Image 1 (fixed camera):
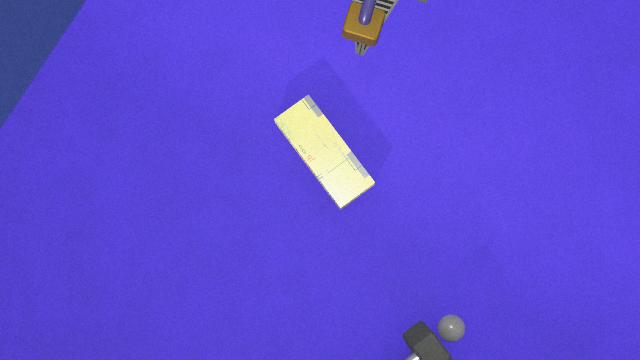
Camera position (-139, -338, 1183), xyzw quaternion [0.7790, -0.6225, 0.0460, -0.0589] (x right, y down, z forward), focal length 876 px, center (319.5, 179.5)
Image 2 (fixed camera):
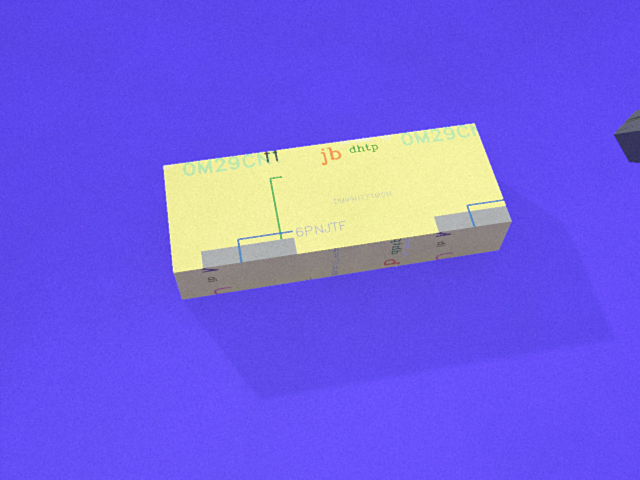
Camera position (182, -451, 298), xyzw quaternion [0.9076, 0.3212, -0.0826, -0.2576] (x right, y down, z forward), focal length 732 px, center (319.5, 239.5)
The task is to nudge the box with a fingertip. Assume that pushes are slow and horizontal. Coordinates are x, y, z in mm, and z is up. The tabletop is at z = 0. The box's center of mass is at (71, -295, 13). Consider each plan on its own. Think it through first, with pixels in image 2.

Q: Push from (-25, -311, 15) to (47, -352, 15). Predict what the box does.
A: Center of mass: (333, 208)
Path: (163, 125) to (211, 260)
Looking along the push, its line passes 62 mm right of the center of mass.
Pushing on the right turns it counterclockwise.
Answer: It slides, and turns counterclockwise by about 35° (seen from above).

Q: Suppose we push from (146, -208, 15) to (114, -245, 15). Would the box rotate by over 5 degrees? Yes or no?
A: Center of mass: (333, 208)
Path: (566, 172) to (467, 186)
The line of the push goes through the center of mass.
That leaves almost no lever to turn it.
Answer: No

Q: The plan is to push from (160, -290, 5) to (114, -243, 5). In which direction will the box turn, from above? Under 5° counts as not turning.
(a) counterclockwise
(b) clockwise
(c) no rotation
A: Center of mass: (333, 208)
Path: (497, 316) to (467, 196)
Looking along the push, its line passes 67 mm right of the center of mass.
Pushing on the right turns it counterclockwise.
Answer: a

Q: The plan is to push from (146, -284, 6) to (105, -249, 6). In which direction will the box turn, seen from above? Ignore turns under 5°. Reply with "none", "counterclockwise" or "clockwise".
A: Center of mass: (333, 208)
Path: (477, 289) to (444, 193)
Looking along the push, its line passes 57 mm right of the center of mass.
Pushing on the right turns it counterclockwise.
Answer: counterclockwise

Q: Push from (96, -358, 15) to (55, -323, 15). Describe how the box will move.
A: Center of mass: (333, 208)
Path: (288, 333) to (269, 227)
Looking along the push, its line passes 31 mm left of the center of mass.
Pushing on the left turns it clockwise.
Answer: It slides, and turns clockwise by about 15° (seen from above).

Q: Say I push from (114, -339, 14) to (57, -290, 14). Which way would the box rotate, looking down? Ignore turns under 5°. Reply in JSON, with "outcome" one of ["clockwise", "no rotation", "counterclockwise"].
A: Center of mass: (333, 208)
Path: (348, 327) to (316, 183)
Looking along the push, its line passes 5 mm left of the center of mass.
Pushing on the left turns it clockwise.
Answer: {"outcome": "clockwise"}

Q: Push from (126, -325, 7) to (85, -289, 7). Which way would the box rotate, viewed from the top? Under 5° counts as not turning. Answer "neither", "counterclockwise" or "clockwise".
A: Center of mass: (333, 208)
Path: (390, 327) to (363, 222)
Looking along the push, its line passes 14 mm right of the center of mass.
Pushing on the right turns it counterclockwise.
Answer: counterclockwise
